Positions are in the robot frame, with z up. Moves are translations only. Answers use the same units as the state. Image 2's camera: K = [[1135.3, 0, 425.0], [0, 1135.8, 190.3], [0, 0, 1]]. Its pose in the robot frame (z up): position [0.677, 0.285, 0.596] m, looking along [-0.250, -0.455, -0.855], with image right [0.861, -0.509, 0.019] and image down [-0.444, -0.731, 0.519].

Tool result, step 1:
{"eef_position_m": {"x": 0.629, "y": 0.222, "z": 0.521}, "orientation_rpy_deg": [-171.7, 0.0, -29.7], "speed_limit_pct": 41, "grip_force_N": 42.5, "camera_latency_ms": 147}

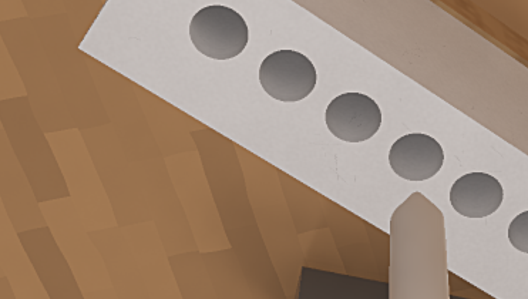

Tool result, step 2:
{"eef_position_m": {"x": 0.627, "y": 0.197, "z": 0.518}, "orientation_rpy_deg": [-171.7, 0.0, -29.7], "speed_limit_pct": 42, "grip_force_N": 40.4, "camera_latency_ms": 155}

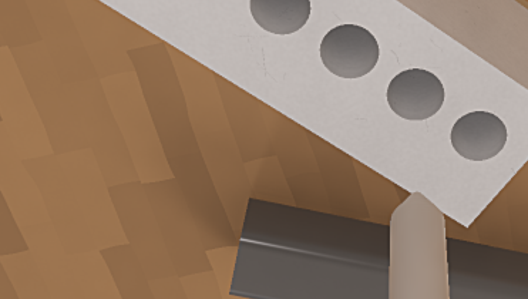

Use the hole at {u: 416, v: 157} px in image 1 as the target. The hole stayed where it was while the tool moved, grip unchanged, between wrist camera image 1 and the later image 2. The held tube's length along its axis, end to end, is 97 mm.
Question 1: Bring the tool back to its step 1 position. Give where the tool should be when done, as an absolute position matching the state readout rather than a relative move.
{"x": 0.629, "y": 0.222, "z": 0.521}

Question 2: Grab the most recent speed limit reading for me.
42%
